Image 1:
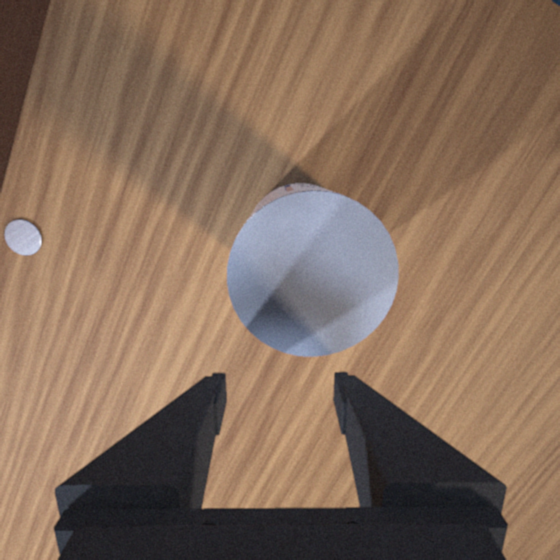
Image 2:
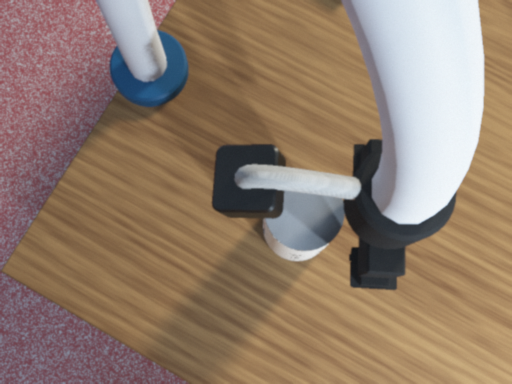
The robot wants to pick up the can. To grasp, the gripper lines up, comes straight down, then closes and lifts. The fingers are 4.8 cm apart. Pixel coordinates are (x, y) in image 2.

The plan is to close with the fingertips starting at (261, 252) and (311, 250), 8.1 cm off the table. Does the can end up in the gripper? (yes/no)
no
